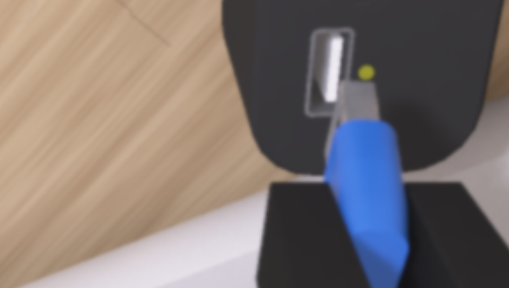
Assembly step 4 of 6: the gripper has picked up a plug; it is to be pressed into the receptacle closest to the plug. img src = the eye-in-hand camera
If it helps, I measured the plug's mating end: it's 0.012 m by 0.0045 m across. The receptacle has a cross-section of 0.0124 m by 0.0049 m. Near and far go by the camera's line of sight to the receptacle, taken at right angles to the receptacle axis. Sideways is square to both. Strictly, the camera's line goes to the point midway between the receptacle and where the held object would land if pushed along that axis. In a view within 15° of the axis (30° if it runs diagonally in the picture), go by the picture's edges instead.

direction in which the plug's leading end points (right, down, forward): [0.15, -0.68, 0.72]
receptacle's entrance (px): x=328, y=73
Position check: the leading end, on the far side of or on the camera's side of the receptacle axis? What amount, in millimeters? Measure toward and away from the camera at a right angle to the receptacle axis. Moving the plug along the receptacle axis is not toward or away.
2.1 mm to the far side
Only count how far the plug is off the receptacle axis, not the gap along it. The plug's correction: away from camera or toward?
Toward the camera.
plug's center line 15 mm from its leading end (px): x=356, y=188
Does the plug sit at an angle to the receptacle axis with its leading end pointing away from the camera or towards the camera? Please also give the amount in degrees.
5° towards
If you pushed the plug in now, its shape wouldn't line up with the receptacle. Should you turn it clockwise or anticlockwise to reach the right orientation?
Turn it anticlockwise.
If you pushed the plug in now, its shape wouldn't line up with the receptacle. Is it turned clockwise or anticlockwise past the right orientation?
It's turned clockwise past it.
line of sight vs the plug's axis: 36°
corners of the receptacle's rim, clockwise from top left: x=315, y=32, x=350, y=31, x=341, y=112, x=308, y=113
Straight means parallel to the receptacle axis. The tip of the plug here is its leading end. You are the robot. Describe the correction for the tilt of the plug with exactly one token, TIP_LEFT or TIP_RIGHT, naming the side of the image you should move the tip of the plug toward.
TIP_LEFT
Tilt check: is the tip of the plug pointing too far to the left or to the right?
right
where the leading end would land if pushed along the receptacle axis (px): x=333, y=85
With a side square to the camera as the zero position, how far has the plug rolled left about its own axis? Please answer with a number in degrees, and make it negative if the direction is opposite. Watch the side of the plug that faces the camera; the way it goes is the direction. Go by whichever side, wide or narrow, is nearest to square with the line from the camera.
-15
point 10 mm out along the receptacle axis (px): x=343, y=103
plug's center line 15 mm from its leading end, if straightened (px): x=375, y=171
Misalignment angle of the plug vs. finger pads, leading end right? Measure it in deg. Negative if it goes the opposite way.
9
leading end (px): x=349, y=117
